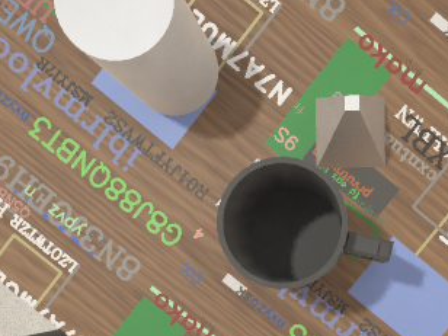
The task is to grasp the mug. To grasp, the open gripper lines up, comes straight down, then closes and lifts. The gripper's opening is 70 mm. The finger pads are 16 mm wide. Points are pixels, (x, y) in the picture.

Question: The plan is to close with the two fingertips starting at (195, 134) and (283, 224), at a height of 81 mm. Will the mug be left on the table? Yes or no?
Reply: No
